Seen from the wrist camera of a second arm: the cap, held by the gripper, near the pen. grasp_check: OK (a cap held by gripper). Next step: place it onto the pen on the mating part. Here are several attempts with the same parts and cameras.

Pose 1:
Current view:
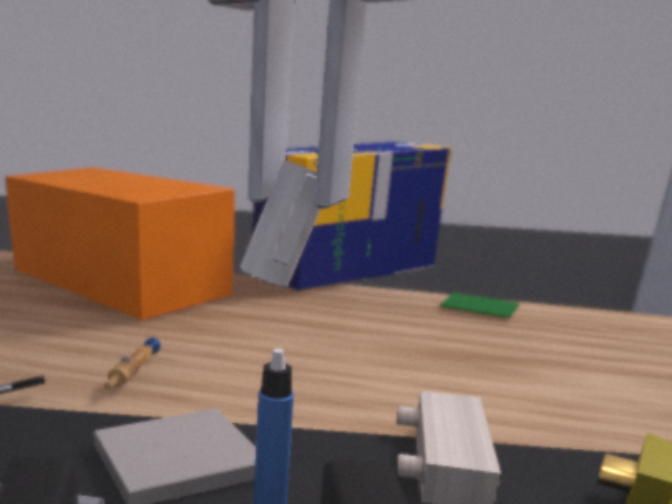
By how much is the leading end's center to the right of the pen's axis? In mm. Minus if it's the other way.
-5

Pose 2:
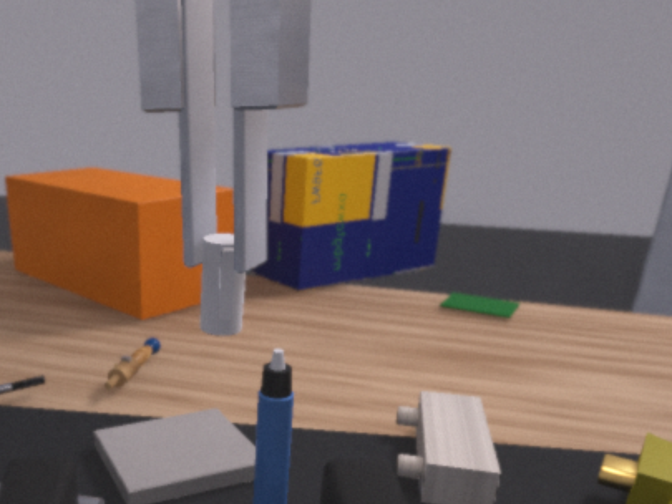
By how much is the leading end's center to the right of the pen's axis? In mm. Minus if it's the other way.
-18

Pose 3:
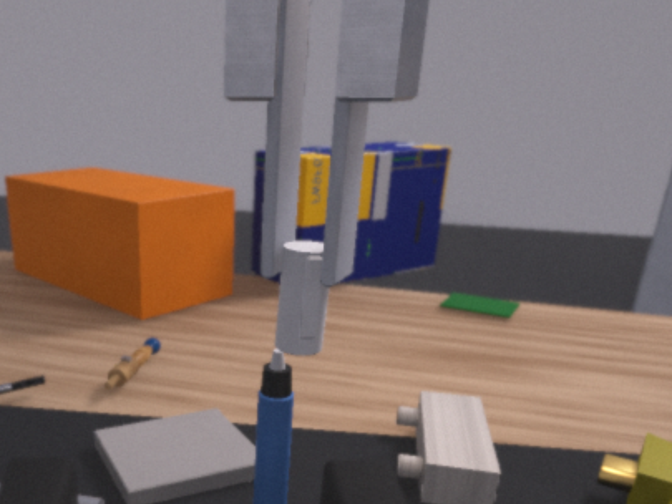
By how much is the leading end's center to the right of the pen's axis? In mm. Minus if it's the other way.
6

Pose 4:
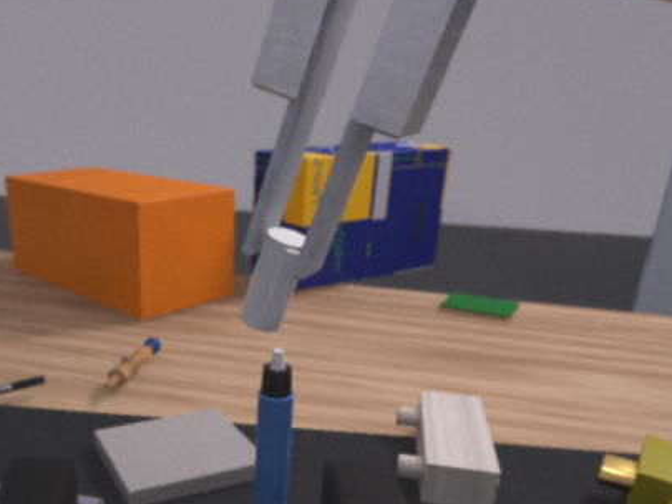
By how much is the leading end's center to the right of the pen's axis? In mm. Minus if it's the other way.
-6

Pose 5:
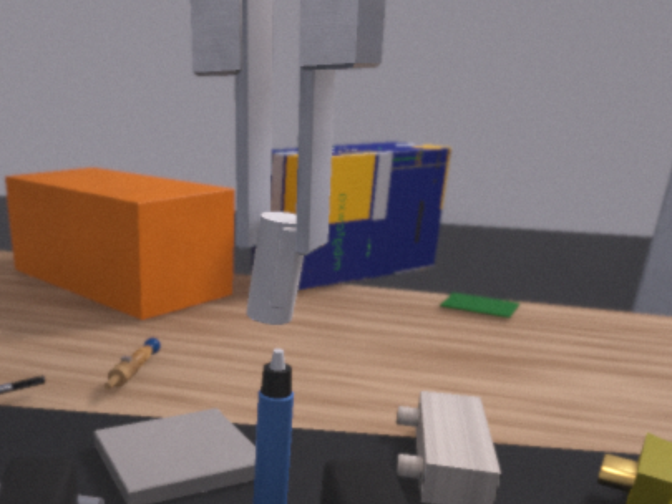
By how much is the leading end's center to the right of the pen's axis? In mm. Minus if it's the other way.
-3
